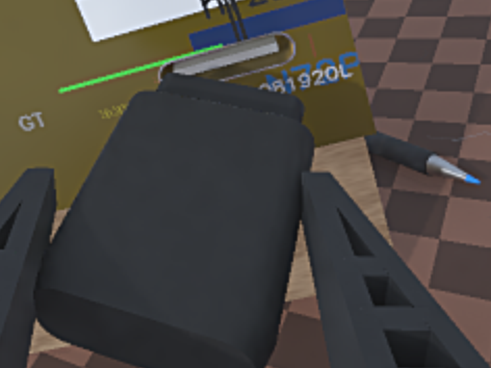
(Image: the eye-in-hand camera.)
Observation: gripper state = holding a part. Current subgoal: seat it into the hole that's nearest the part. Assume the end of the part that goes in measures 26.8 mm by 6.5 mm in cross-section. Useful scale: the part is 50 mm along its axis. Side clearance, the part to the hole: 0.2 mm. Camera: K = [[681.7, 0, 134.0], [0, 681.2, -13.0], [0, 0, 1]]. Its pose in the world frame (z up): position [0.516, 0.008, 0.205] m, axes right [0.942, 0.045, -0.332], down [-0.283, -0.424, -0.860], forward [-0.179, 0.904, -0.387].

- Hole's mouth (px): (225, 63)
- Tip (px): (230, 95)
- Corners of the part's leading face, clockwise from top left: (162, 69), (305, 95), (302, 123), (163, 95)
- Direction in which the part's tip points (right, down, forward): [0.35, -0.49, 0.80]
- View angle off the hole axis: 32°
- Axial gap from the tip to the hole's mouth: 11.7 mm
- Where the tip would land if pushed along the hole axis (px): (226, 62)
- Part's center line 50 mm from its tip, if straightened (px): (266, 335)
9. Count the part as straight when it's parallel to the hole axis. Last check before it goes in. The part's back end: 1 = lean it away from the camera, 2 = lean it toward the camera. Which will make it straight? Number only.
2
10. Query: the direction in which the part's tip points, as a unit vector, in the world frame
[0.32, 0.95, 0.00]
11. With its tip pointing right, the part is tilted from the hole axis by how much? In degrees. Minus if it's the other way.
19
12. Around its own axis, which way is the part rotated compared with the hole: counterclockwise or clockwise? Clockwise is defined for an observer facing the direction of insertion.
Clockwise
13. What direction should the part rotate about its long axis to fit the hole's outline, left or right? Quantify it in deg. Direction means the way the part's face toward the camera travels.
Left, 18°
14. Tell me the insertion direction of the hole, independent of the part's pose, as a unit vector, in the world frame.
[0.00, 1.00, 0.00]
